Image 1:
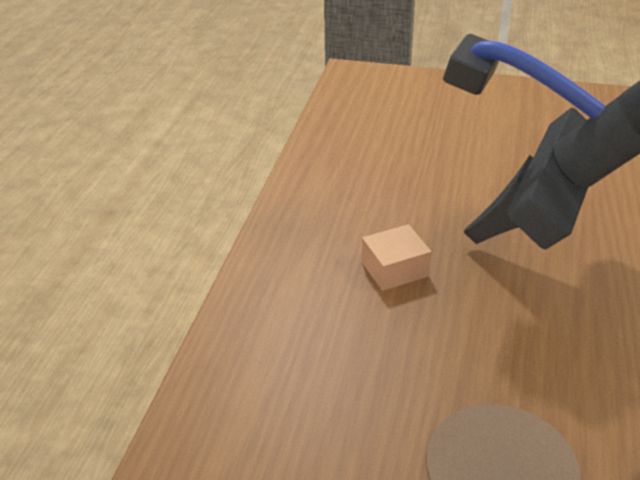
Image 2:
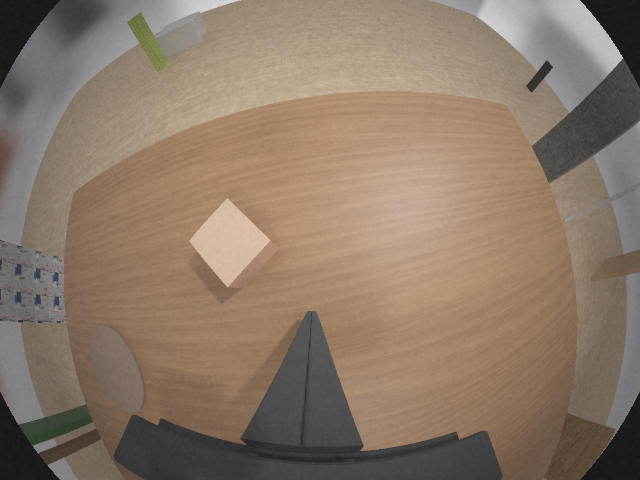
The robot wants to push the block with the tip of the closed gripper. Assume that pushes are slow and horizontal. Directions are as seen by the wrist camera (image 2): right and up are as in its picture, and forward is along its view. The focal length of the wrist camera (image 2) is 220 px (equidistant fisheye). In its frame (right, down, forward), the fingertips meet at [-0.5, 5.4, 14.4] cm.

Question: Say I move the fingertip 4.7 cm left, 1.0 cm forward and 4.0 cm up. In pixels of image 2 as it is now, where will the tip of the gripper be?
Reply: [247, 259]

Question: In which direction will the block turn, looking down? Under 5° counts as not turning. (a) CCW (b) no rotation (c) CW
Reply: b
